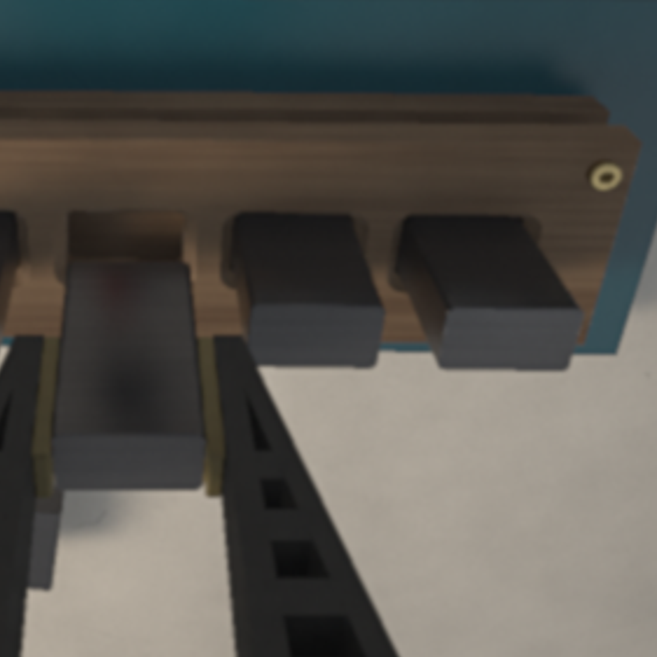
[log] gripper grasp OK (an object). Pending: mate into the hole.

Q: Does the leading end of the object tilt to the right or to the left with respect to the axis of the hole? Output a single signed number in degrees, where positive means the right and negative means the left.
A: -1.2
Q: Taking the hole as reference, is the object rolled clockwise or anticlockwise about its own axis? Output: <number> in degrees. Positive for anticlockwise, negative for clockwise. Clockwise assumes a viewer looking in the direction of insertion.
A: -0.1
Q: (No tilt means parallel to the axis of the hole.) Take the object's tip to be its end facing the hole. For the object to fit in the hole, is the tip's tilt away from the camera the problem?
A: No
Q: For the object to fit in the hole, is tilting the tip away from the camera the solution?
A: Yes
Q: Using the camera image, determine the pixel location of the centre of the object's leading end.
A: (128, 288)
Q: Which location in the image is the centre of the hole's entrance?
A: (124, 250)
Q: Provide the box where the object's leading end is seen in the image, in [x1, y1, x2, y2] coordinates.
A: [65, 261, 191, 314]
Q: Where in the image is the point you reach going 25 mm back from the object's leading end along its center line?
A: (128, 438)
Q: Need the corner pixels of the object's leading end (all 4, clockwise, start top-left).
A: (65, 261), (191, 261), (188, 314), (68, 314)
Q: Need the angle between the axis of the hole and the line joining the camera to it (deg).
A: 40.4 degrees
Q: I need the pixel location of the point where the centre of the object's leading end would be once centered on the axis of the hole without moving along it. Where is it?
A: (123, 286)
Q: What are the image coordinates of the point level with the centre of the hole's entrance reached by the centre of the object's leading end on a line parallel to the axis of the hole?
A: (129, 252)
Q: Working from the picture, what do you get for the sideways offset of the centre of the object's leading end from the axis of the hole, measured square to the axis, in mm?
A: 0.9 mm
